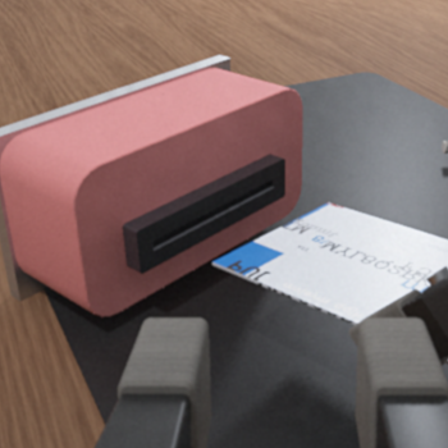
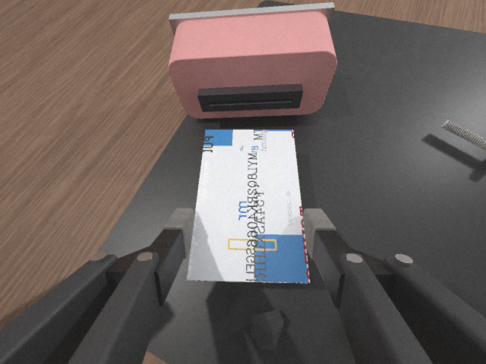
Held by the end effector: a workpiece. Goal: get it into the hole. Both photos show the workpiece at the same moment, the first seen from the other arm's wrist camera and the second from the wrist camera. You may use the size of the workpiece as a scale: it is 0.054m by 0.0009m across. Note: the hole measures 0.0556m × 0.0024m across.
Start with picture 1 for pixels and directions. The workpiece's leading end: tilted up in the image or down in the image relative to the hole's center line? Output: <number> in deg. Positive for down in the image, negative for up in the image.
2

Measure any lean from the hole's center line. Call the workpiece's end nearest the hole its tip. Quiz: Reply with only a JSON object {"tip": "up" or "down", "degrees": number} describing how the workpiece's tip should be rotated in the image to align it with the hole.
{"tip": "up", "degrees": 2}

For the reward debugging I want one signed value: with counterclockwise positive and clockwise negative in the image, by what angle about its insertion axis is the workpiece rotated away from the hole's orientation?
-3°

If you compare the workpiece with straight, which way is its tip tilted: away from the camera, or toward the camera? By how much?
Away from the camera, 2 degrees

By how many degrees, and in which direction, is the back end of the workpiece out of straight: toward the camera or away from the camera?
2°, toward the camera

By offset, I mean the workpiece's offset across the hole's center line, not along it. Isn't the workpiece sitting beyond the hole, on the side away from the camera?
No

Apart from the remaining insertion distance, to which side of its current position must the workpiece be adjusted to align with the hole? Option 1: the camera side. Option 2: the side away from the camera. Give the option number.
2

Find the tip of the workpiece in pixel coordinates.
(274, 231)

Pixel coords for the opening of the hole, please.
(218, 212)

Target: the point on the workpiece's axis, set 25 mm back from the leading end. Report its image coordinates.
(340, 255)

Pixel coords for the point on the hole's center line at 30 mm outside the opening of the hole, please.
(289, 242)

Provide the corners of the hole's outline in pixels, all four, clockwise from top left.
(154, 241), (273, 180), (273, 186), (154, 248)

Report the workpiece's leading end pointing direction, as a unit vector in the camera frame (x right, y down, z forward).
[-0.75, -0.27, 0.61]

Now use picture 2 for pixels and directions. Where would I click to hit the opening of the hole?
(249, 102)

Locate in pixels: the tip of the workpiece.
(249, 129)

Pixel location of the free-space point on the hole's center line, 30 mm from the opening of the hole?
(249, 139)

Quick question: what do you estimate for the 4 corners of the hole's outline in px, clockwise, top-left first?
(208, 102), (291, 99), (291, 101), (209, 105)

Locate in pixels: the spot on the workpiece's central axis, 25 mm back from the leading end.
(248, 164)

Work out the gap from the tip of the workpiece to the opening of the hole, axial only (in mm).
24.5

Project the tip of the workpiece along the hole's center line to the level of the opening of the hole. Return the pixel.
(249, 100)

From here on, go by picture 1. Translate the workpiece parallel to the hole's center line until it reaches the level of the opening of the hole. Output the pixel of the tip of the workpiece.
(217, 207)
